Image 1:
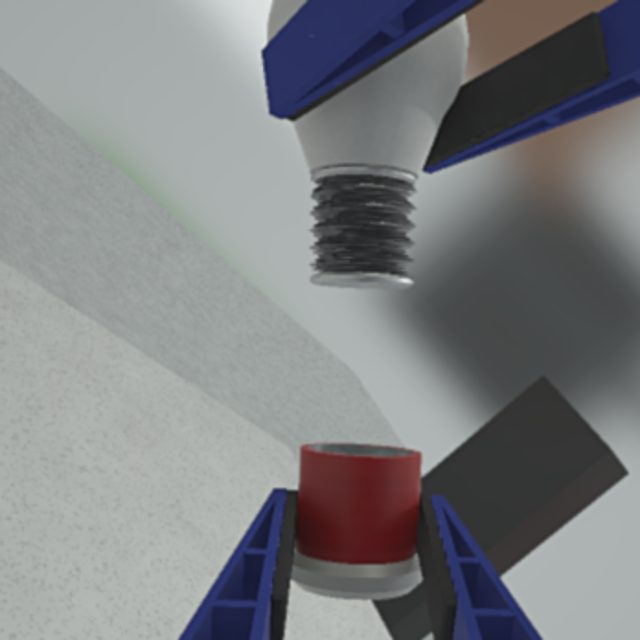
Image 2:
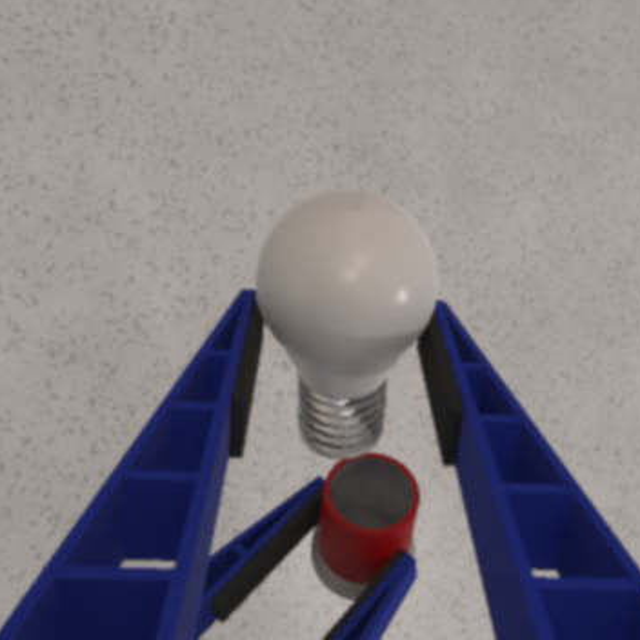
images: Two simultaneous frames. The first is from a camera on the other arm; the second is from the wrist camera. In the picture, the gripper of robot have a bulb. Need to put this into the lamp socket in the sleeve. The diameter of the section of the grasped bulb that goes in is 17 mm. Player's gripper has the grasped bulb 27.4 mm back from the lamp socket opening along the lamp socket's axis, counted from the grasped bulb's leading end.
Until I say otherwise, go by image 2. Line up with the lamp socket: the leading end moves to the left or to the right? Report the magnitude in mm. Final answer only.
8 mm right
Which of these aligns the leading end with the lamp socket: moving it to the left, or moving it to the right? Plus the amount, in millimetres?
8 mm right
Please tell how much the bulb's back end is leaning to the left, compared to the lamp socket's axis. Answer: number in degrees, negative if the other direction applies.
2.6
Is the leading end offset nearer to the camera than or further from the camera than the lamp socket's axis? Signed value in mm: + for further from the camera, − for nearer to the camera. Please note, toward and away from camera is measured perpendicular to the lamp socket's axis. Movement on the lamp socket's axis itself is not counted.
-7
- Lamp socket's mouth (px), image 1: (361, 449)
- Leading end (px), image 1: (361, 285)
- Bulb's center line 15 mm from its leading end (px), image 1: (363, 188)
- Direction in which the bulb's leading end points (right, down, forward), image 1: [-0.03, 0.99, 0.12]
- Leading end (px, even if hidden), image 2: (340, 426)
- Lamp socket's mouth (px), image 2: (371, 491)
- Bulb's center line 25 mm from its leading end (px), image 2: (345, 329)
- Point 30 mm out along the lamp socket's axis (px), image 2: (386, 395)
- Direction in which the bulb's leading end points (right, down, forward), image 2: [-0.07, 0.84, 0.54]
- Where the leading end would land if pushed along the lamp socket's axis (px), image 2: (330, 514)
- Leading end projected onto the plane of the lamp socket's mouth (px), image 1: (351, 456)
